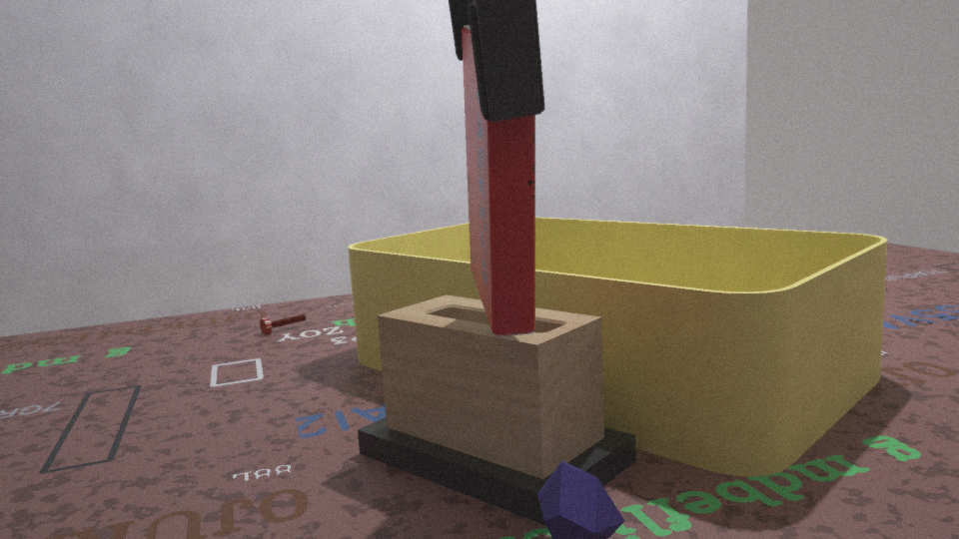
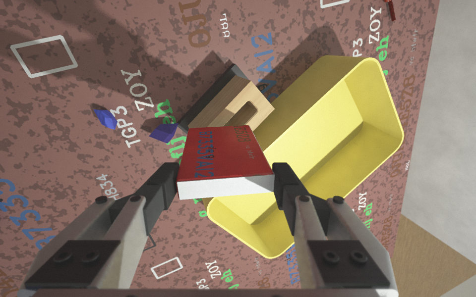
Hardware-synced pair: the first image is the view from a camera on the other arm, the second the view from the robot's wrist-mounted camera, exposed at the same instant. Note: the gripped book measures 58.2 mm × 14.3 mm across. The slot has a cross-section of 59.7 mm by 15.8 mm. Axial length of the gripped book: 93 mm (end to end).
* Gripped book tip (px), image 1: (499, 299)
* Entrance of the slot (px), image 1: (491, 317)
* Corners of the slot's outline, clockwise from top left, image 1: (423, 312), (449, 304), (567, 322), (542, 332)
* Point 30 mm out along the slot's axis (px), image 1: (487, 241)
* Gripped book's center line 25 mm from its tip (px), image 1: (498, 234)
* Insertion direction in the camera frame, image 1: [0.06, 0.98, 0.19]
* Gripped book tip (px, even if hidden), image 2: (219, 133)
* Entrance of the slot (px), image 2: (233, 126)
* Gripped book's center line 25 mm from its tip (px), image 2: (220, 143)
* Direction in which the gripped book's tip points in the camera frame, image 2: [-0.12, -0.41, 0.90]
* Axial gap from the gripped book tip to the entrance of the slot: 11.2 mm
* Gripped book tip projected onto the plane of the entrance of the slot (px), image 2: (216, 129)
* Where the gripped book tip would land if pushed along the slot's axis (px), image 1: (501, 328)

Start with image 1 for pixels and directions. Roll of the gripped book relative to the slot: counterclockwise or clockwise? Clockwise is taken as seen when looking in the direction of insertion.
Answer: Clockwise

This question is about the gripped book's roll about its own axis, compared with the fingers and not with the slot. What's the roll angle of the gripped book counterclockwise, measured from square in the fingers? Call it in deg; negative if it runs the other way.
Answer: 1

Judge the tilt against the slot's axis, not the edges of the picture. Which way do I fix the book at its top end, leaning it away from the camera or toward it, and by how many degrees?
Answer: Away from the camera, 12°

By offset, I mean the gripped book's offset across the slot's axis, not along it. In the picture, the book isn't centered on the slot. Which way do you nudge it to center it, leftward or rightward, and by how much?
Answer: Leftward, 3.5 mm

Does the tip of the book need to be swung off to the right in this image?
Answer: Yes.

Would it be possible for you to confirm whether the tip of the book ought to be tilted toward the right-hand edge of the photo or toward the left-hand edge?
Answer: It ought to be tilted toward the right-hand edge.

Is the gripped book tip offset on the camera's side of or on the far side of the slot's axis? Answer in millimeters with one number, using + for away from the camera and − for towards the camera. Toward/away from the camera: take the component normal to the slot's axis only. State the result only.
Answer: -17.4
